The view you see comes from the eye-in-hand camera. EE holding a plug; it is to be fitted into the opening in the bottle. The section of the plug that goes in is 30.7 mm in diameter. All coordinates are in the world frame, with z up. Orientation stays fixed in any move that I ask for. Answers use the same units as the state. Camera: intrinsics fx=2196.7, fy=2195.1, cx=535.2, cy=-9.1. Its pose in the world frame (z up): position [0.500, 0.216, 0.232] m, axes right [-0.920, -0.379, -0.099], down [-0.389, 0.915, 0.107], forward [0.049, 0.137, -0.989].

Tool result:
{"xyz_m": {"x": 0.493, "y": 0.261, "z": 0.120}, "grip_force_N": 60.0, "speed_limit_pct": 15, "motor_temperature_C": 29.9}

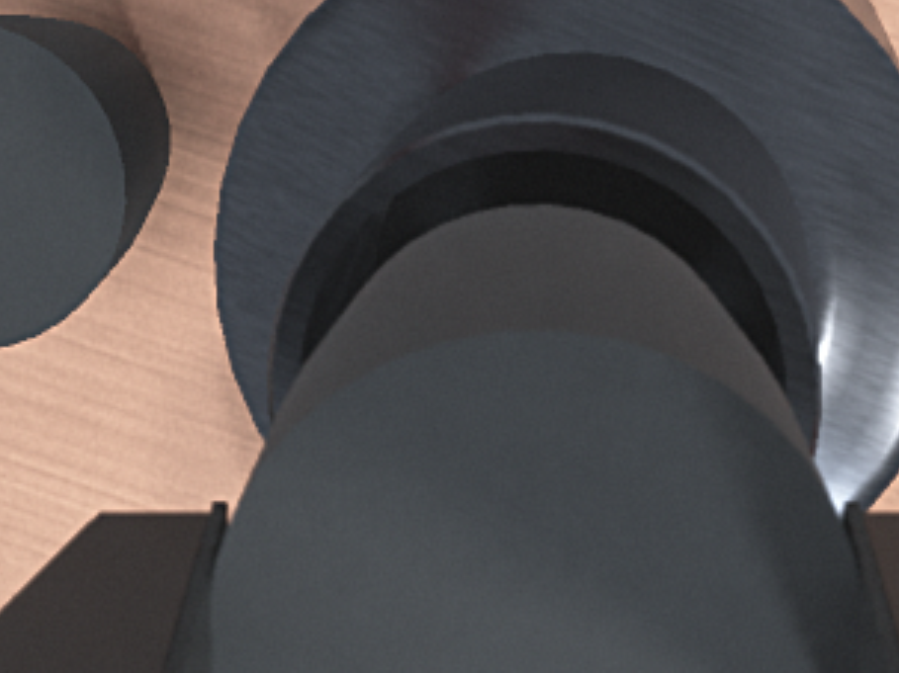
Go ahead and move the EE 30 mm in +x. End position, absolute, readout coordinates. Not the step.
{"x": 0.523, "y": 0.261, "z": 0.120}
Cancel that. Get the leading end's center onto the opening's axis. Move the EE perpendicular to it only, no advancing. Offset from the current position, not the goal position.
{"x": 0.000, "y": 0.000, "z": 0.000}
